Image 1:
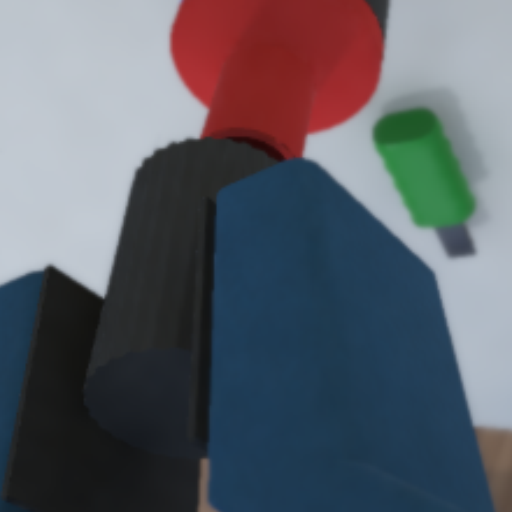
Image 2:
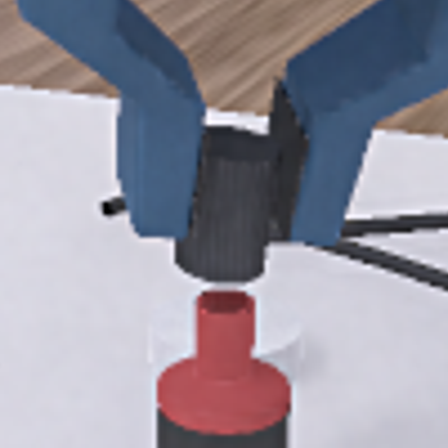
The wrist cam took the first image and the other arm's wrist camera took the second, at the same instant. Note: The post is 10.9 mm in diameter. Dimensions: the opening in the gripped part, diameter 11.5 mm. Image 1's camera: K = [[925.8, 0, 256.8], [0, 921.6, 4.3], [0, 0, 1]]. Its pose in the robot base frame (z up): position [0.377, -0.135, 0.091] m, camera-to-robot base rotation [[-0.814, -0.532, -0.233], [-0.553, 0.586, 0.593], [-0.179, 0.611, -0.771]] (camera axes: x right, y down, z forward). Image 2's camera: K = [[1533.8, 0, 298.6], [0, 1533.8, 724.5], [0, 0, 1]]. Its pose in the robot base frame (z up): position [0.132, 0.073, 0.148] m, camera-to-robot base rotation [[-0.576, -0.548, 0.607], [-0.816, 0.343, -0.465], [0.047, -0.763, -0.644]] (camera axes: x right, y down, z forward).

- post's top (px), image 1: (246, 166)
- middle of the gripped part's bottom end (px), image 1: (214, 196)
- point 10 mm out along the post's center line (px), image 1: (226, 246)
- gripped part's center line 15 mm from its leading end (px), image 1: (195, 333)
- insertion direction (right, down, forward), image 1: [0.18, -0.61, 0.77]
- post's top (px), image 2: (225, 300)
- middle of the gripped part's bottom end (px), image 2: (218, 264)
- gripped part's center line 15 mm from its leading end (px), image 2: (229, 181)
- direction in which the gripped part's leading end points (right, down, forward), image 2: [-0.16, 0.75, 0.65]
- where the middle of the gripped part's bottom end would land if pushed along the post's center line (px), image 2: (218, 294)
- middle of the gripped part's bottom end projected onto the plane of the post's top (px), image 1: (226, 152)
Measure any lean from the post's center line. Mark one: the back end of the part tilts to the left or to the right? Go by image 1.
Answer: right
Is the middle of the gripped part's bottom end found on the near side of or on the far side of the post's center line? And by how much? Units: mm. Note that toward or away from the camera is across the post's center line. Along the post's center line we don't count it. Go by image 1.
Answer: 1.3 mm to the near side
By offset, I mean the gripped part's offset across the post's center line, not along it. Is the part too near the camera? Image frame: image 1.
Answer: Yes
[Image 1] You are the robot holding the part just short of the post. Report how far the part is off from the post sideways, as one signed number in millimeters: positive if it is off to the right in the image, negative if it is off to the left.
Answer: -2.3 mm
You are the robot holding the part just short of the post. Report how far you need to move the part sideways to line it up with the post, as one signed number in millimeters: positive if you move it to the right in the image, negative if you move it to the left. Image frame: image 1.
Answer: +2.3 mm
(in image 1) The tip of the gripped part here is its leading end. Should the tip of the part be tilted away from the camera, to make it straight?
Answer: No
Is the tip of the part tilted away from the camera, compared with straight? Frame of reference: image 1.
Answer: Yes
